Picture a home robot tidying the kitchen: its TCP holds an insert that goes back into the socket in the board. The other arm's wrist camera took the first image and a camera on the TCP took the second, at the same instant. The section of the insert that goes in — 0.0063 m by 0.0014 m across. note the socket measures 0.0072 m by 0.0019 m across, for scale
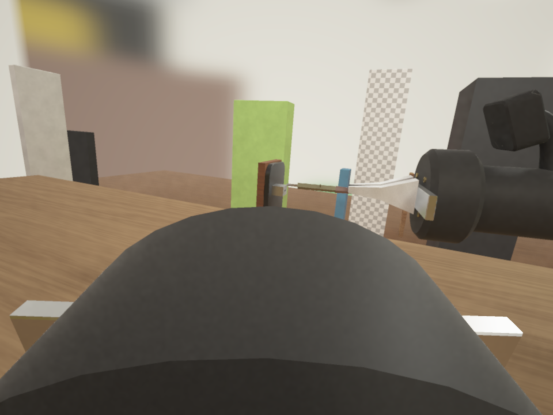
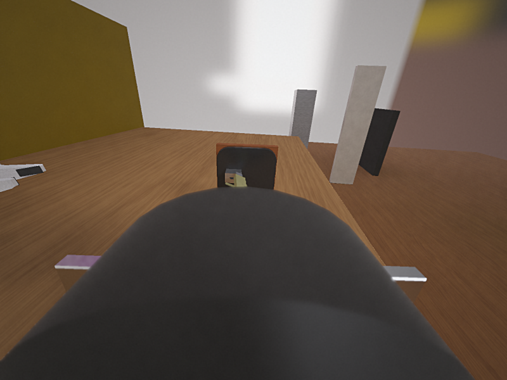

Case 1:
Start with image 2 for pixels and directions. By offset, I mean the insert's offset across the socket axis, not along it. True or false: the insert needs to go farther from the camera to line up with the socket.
True

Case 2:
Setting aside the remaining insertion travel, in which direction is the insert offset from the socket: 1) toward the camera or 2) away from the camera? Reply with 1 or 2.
1

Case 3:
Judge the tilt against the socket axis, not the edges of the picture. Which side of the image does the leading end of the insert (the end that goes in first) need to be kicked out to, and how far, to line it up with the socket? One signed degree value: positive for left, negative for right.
-6°

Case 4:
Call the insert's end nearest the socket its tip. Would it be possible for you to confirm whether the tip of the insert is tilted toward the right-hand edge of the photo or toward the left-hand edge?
It is tilted toward the left-hand edge.

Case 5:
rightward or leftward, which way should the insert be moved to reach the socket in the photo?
leftward

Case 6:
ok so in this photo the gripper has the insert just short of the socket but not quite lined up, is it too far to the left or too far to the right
too far to the right

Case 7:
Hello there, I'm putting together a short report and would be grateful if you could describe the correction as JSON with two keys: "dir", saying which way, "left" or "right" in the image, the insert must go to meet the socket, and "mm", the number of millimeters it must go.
{"dir": "left", "mm": 4.5}
